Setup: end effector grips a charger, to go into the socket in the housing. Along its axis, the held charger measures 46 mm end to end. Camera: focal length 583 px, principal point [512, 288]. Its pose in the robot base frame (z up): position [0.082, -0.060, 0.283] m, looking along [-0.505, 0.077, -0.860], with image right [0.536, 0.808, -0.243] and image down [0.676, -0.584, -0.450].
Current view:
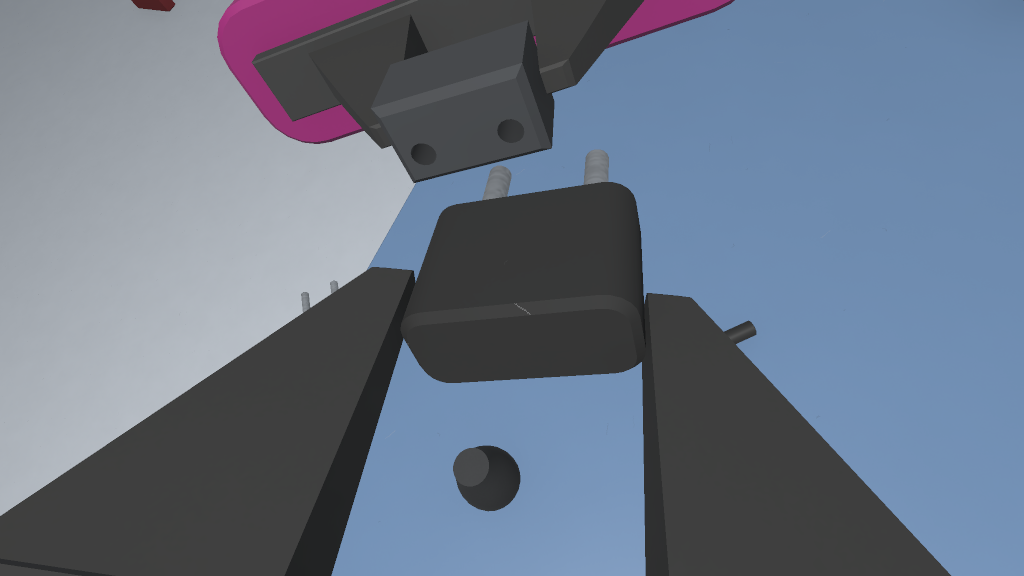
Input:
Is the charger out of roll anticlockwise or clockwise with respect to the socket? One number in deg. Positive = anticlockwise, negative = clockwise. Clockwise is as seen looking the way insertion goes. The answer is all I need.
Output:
-4
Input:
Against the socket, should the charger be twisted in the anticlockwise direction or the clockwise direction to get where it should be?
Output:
anticlockwise
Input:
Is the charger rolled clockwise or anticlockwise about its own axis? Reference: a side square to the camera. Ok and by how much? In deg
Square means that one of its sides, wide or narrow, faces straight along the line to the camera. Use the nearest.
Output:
20° anticlockwise
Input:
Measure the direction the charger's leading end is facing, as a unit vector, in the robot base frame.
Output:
[-0.76, 0.57, -0.32]
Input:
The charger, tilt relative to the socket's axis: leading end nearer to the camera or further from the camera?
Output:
further
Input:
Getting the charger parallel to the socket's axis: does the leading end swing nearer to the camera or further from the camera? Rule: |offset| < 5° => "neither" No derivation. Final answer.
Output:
neither
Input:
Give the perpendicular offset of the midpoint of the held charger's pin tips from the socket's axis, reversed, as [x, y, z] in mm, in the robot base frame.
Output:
[-10.0, -12.6, 4.0]
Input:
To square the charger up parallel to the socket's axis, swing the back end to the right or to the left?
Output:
right
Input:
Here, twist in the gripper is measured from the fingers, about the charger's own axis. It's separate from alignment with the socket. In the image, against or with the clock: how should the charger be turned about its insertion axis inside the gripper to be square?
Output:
with the clock
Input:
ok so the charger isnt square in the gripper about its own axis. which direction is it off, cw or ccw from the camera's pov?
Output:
ccw
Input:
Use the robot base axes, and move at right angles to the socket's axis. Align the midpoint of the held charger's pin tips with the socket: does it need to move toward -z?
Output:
no
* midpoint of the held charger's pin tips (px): [547, 166]
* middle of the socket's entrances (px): [466, 143]
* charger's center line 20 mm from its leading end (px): [537, 231]
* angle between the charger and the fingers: 0°
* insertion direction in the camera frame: [0.08, -0.74, 0.67]
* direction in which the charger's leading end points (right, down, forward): [0.13, -0.70, 0.70]
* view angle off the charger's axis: 33°
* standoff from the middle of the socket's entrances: 5.9 mm
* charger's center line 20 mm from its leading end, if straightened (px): [543, 236]
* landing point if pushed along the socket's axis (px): [549, 148]
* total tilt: 4°
